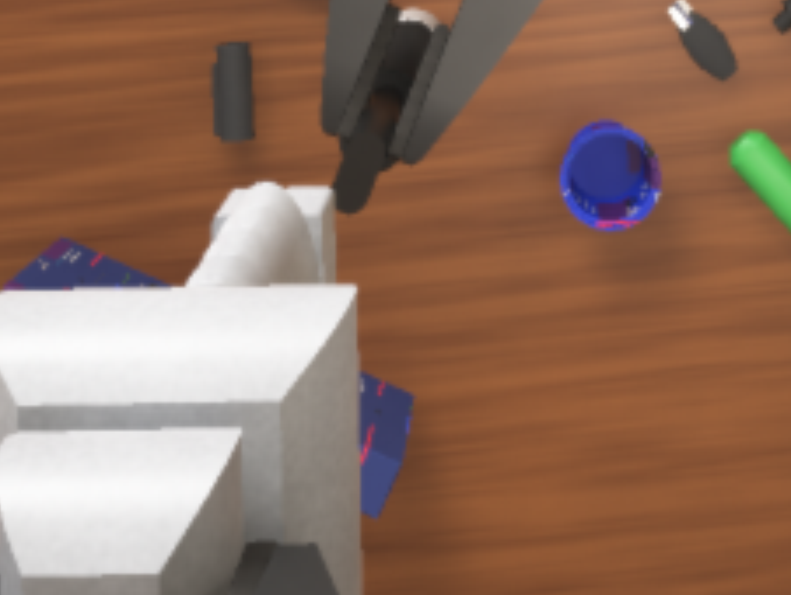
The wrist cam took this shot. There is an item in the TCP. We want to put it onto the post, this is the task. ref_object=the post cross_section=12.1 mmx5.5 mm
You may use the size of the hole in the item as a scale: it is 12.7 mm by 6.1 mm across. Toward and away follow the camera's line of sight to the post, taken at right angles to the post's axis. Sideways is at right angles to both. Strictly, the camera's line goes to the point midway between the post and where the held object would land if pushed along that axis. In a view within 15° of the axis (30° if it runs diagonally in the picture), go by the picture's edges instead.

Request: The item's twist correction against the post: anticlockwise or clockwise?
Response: The twist correction is clockwise.

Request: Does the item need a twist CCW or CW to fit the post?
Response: It needs a 22° twist CW.

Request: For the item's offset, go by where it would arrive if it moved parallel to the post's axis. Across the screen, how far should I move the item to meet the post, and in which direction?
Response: 3.4 mm to the right

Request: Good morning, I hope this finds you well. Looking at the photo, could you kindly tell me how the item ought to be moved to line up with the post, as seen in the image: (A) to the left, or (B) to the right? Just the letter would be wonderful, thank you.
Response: B

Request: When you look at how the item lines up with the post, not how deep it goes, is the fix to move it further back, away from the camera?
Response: Yes

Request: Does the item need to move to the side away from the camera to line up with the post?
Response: Yes
